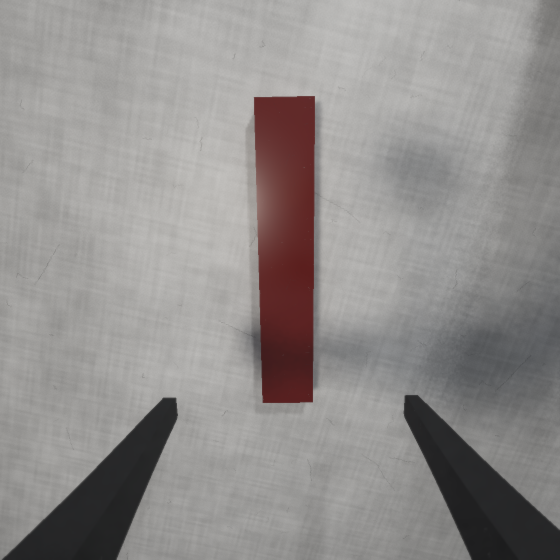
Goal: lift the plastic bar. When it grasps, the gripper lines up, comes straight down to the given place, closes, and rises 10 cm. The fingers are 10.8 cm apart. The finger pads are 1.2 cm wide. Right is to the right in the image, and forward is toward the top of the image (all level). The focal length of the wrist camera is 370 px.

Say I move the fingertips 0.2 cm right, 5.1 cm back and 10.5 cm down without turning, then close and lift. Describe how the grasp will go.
It's held firmly, and lifts cleanly.
